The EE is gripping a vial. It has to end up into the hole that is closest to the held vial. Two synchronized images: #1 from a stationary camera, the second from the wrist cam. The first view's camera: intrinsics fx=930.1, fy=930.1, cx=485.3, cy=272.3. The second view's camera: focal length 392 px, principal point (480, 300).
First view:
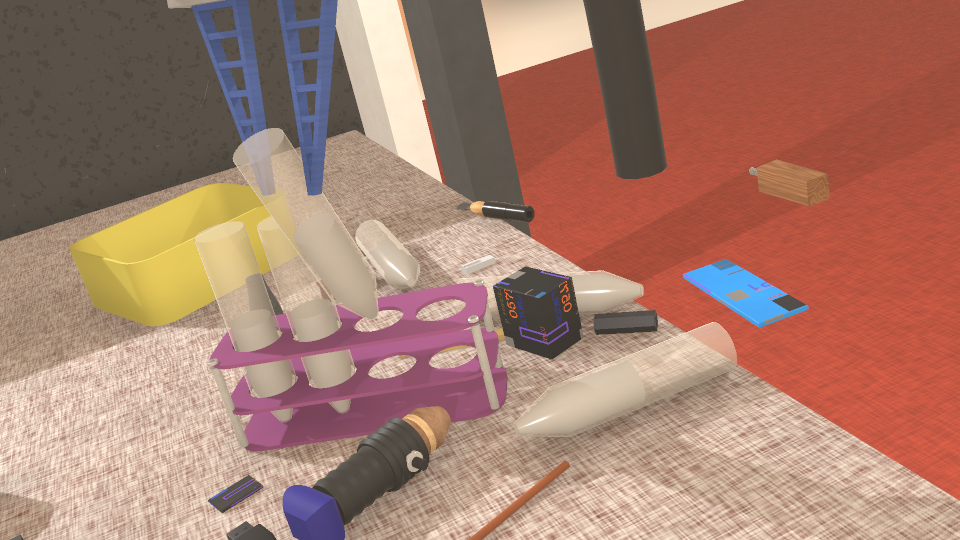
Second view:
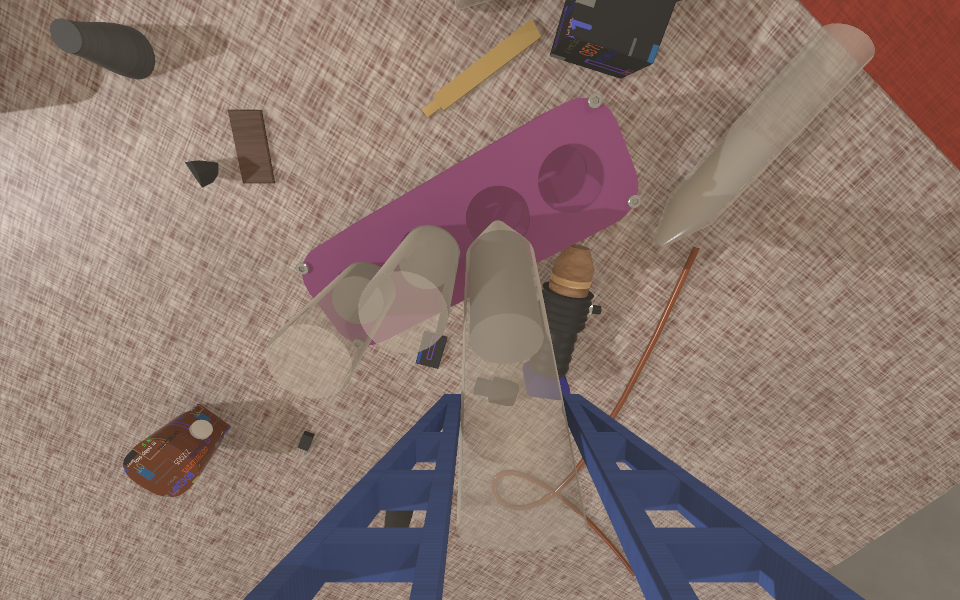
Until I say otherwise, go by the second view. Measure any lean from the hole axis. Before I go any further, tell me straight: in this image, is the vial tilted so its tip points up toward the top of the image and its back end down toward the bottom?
Yes
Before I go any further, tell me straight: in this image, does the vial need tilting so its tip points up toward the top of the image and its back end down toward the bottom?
No
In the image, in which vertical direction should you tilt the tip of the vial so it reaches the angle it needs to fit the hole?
Down
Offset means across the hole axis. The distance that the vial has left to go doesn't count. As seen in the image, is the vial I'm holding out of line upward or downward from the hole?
downward
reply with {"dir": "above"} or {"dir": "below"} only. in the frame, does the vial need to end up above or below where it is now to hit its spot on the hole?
{"dir": "above"}
